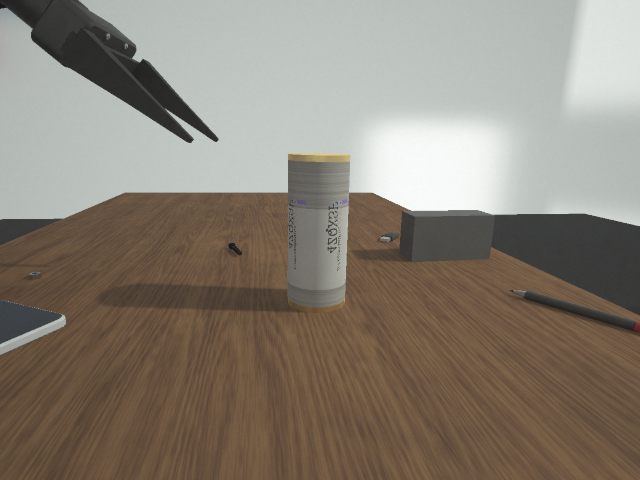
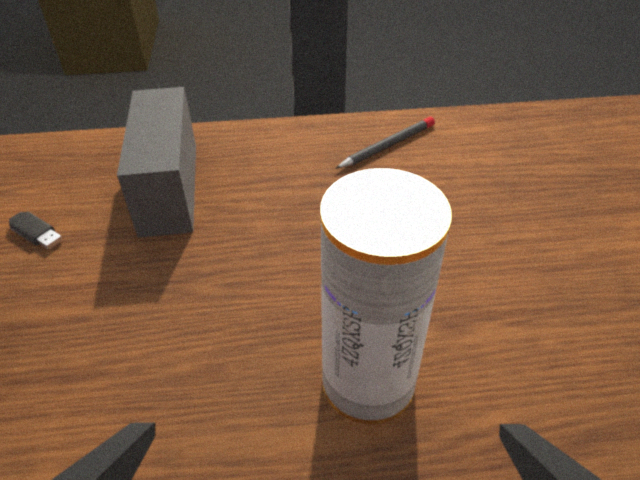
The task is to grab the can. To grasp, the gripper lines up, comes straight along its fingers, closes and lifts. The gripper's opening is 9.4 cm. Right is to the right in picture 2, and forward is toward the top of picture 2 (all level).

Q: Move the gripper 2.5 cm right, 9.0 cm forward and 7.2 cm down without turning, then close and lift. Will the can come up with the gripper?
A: Yes

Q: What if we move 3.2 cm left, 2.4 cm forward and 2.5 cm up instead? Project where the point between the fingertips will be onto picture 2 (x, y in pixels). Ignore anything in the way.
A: (209, 304)
